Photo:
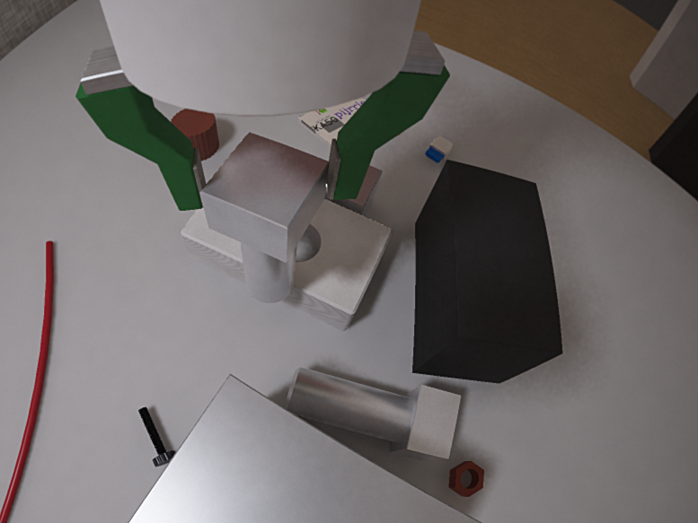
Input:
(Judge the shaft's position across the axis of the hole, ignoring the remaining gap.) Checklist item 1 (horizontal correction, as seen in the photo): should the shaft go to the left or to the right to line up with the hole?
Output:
Right

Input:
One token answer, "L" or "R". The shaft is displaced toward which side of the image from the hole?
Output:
L

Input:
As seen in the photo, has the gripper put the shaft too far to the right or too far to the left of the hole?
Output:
It has put it too far to the left.

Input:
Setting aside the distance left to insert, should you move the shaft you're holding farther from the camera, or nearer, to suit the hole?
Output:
Farther

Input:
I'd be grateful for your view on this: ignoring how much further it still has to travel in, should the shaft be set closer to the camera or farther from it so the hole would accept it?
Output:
farther
